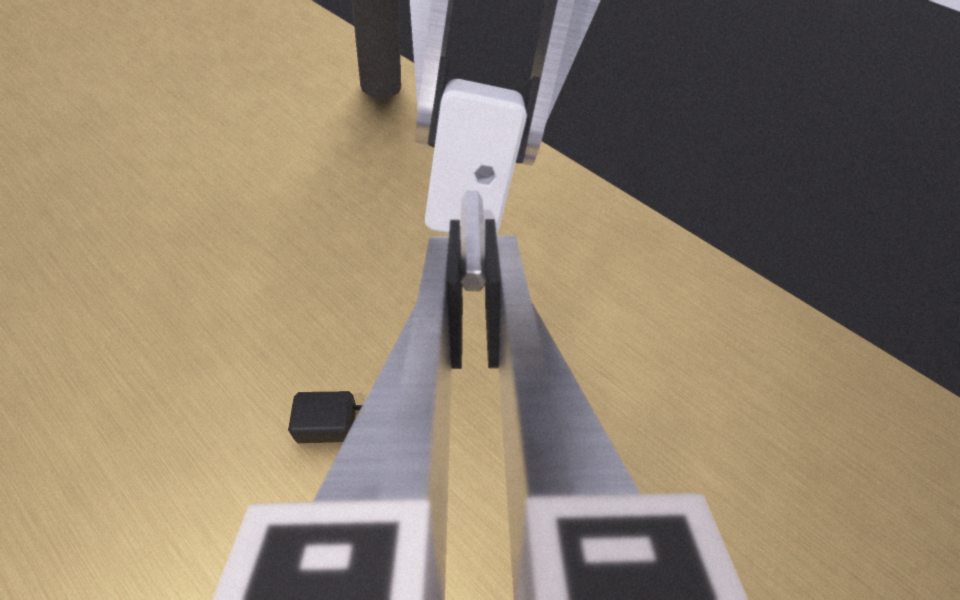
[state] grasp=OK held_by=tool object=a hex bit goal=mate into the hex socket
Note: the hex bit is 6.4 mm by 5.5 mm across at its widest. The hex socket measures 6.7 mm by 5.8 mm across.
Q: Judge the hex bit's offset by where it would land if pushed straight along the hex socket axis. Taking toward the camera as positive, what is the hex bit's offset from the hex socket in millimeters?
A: -3.3 mm
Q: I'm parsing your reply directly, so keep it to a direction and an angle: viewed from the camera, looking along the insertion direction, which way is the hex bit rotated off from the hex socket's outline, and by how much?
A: counterclockwise 9°
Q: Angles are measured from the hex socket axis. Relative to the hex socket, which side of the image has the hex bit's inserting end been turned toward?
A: Left
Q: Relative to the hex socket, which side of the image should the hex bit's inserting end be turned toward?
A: Right
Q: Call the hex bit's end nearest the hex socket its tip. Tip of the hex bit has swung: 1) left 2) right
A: 1
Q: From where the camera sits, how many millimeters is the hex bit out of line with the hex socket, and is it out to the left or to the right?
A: 3.7 mm, to the left
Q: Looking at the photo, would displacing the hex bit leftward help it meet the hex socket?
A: No
